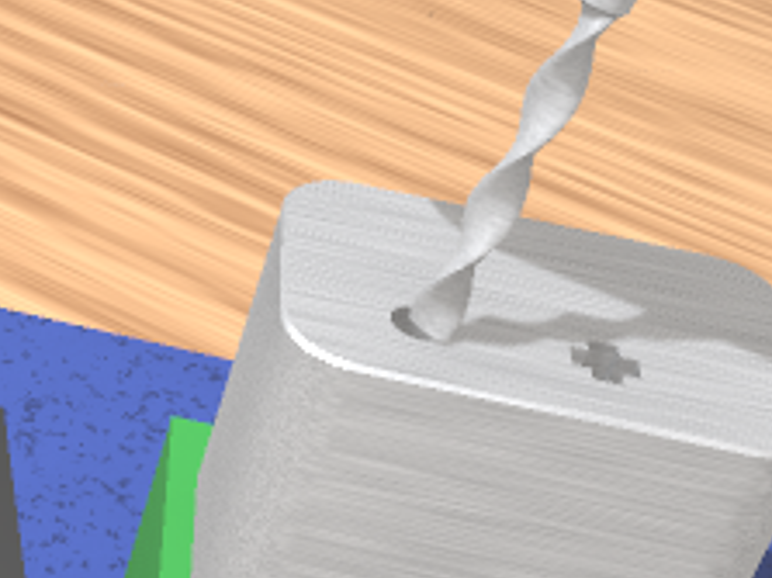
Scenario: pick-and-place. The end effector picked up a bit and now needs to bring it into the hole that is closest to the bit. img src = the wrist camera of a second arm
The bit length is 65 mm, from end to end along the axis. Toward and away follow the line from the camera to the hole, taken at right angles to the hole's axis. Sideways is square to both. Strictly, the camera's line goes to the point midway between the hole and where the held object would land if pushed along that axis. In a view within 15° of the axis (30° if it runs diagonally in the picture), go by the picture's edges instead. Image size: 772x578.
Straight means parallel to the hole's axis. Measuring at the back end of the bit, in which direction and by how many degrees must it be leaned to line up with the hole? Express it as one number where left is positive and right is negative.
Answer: +7°
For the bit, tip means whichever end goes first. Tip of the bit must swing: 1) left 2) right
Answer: 2
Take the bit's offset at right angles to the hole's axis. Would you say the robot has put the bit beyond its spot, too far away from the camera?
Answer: No
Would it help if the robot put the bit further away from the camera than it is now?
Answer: Yes
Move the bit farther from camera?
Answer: Yes
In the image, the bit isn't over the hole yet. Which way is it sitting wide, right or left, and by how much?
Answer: Right, 0.9 mm
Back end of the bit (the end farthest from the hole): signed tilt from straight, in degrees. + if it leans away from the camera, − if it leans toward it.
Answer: 9°
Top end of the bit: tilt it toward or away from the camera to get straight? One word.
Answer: toward
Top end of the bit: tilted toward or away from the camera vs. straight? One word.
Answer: away
